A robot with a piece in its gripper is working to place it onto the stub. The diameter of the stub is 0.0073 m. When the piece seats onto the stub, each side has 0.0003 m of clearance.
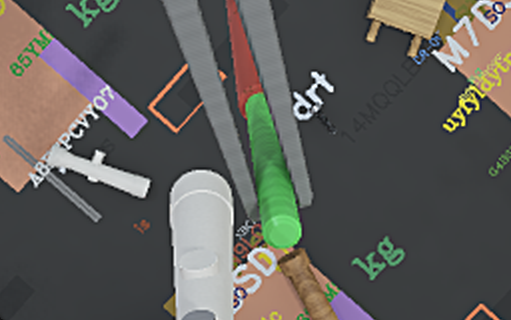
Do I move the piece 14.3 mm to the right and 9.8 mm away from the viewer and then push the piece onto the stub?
Yes. It's already straight, so go ahead.
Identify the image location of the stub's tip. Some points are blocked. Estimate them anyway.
[282, 235]
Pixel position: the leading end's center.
[201, 197]
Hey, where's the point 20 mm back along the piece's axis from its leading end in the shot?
[203, 253]
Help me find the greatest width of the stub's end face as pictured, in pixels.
26
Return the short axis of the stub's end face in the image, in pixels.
23
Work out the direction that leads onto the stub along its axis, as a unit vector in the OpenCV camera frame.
[-0.01, -0.37, 0.93]
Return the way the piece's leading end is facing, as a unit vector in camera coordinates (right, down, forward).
[-0.01, -0.37, 0.93]
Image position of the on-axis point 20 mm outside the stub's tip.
[292, 295]
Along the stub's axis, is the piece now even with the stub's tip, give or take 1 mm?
Yes
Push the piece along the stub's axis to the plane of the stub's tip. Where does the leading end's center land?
[201, 196]
